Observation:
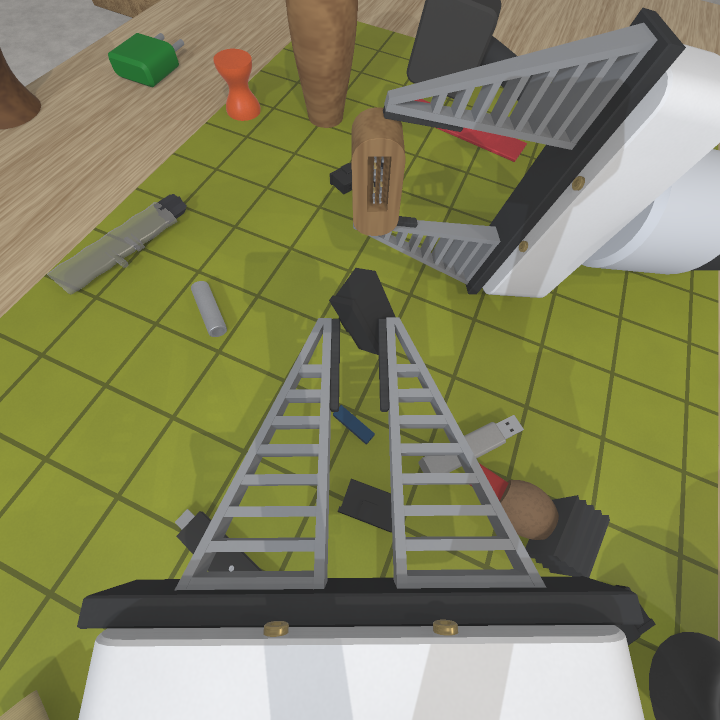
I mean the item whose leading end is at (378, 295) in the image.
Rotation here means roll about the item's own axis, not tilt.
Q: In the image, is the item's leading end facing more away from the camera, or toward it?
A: Away
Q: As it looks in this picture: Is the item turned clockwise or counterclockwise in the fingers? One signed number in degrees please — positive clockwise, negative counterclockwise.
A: -24
